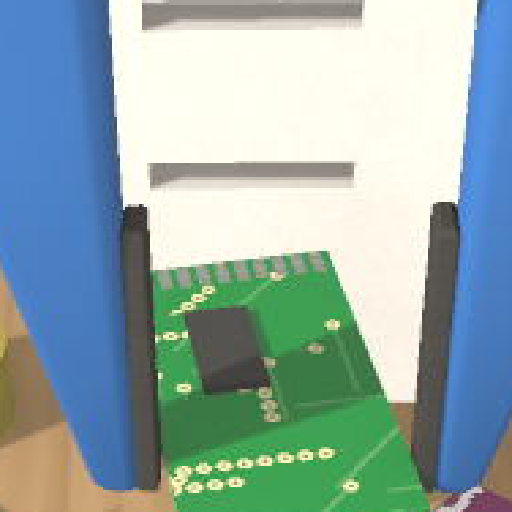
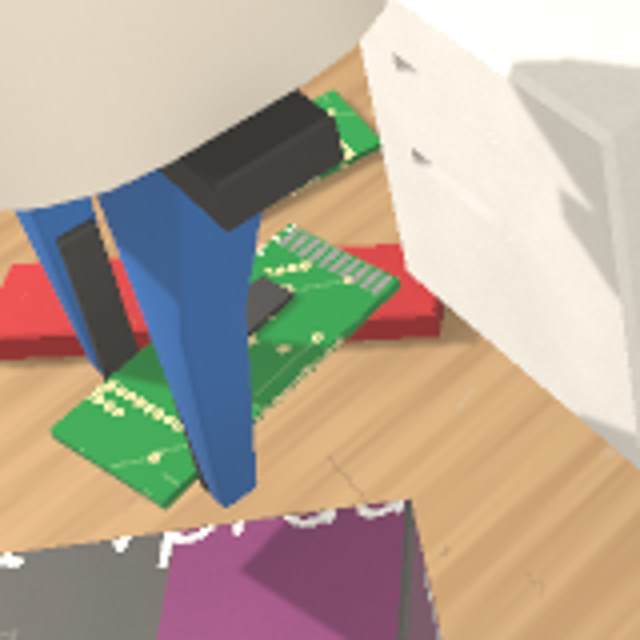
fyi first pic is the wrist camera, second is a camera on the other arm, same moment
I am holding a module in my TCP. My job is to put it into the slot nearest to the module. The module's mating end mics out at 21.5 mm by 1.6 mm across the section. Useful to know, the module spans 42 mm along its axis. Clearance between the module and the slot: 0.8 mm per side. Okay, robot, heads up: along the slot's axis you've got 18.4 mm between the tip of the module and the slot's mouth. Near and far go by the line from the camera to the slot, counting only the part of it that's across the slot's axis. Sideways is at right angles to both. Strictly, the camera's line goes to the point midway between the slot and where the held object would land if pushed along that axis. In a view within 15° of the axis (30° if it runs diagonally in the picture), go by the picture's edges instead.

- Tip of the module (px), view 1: [225, 267]
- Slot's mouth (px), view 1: [251, 175]
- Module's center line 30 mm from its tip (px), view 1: [280, 442]
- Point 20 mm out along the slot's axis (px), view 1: [246, 274]
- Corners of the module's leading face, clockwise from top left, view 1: [123, 272], [326, 248], [326, 262], [124, 286]
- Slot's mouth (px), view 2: [459, 191]
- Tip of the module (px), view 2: [345, 254]
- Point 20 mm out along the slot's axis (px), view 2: [344, 267]
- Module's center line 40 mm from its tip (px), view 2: [120, 456]
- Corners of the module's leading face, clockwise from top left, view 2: [290, 222], [400, 278], [402, 286], [292, 230]
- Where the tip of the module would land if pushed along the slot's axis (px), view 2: [450, 184]
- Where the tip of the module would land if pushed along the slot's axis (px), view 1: [231, 176]
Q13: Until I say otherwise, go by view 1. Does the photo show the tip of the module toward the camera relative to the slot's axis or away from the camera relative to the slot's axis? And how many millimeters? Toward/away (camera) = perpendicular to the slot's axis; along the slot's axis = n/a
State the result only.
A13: 0 mm
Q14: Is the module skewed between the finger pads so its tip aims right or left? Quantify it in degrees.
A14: Left, 12°
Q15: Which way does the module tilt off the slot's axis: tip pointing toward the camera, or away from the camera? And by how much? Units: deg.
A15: Away, 1°
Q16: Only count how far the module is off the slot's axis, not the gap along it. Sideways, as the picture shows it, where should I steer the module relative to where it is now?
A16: Further right
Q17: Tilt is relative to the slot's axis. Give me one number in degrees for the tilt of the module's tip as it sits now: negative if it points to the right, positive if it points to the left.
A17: +12°
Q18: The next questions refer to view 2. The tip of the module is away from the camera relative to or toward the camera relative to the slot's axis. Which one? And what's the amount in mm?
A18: Away, 2 mm
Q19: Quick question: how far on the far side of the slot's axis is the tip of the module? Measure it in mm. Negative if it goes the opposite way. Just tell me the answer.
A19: 2
